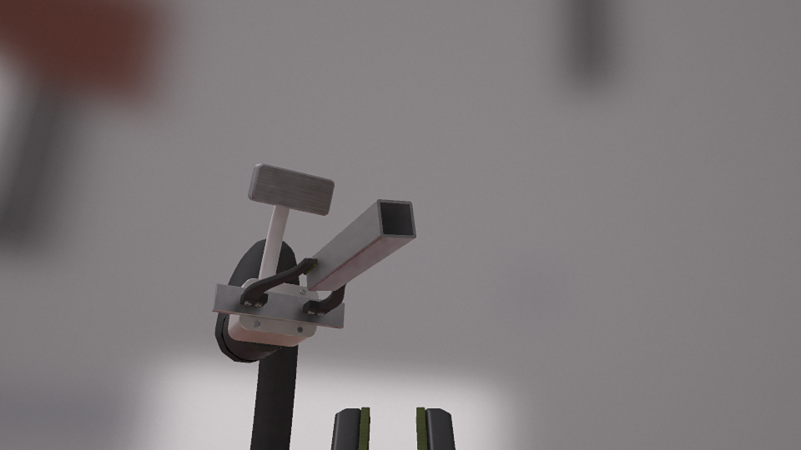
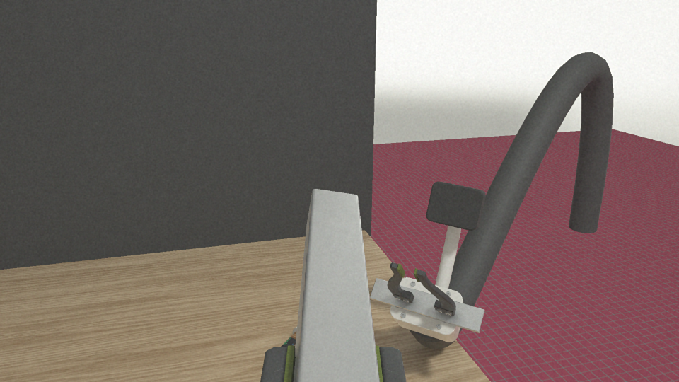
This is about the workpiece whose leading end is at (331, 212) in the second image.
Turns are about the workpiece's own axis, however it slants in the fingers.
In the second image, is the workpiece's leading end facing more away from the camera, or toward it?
away
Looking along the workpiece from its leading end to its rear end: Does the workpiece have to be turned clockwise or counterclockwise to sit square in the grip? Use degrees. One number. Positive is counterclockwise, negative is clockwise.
-9.3
